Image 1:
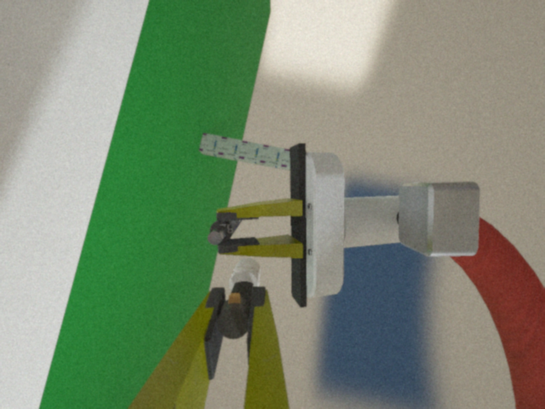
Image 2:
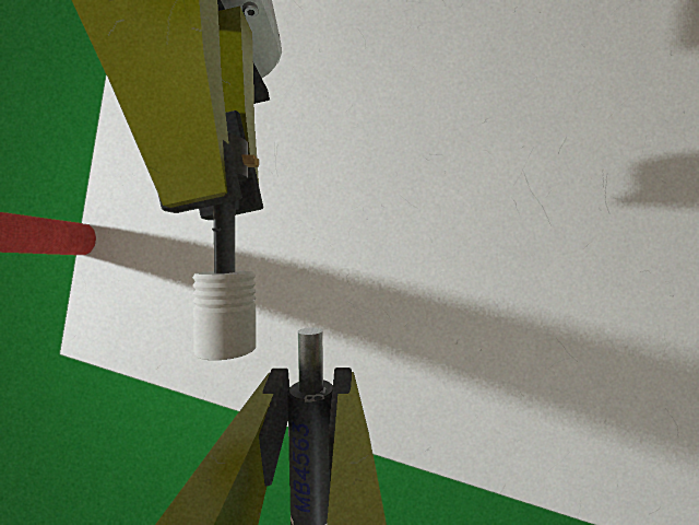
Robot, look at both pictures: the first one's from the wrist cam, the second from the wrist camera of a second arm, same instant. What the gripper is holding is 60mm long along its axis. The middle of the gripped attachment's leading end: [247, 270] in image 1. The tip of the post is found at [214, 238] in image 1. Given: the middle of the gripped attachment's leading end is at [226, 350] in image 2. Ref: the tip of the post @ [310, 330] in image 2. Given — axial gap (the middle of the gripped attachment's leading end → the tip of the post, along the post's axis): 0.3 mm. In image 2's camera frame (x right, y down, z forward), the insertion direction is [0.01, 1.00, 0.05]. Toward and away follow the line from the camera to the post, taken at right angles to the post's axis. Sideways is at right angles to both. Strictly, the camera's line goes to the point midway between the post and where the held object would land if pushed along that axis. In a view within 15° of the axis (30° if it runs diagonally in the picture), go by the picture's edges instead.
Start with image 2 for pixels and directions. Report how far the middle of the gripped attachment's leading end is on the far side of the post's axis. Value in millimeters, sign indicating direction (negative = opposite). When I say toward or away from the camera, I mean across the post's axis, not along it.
-14.1

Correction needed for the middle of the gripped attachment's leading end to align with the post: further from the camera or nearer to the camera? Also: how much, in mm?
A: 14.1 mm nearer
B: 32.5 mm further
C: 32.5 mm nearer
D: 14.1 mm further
D

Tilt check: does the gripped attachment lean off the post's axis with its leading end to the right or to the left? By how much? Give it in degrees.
1 degree left
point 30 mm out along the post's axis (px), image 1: [201, 251]
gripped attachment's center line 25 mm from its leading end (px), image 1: [243, 286]
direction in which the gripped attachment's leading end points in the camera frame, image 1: [-0.01, -0.07, 1.00]
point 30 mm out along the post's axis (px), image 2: [308, 247]
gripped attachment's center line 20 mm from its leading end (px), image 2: [225, 281]
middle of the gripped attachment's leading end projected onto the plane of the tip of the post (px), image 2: [226, 351]
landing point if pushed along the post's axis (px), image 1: [247, 269]
